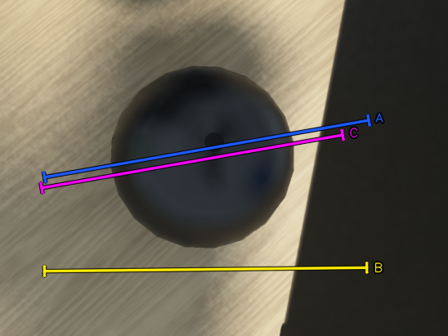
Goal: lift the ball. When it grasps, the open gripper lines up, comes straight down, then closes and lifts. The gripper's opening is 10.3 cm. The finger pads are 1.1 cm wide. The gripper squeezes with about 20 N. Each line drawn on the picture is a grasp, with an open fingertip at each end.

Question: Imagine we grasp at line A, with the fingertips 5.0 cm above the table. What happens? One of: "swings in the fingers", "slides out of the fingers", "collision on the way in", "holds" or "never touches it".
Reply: slides out of the fingers
